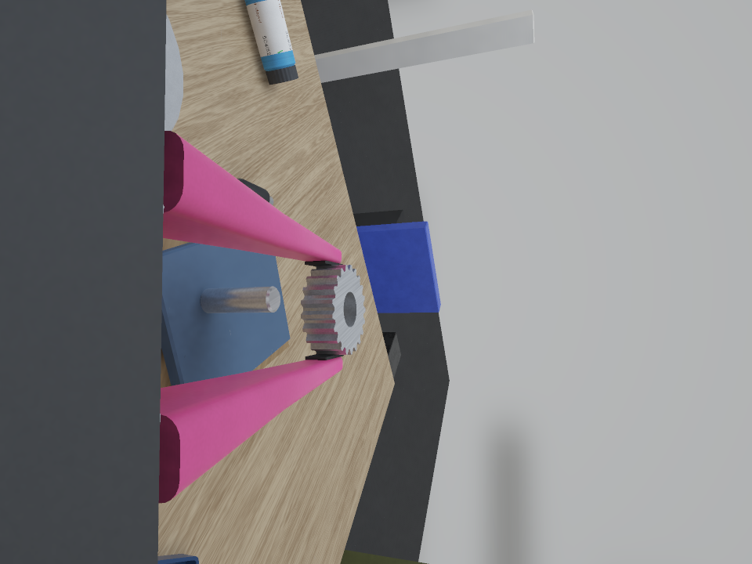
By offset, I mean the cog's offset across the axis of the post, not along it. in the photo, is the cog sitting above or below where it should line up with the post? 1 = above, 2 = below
2
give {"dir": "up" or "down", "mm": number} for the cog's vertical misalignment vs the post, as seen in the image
{"dir": "down", "mm": 4.4}
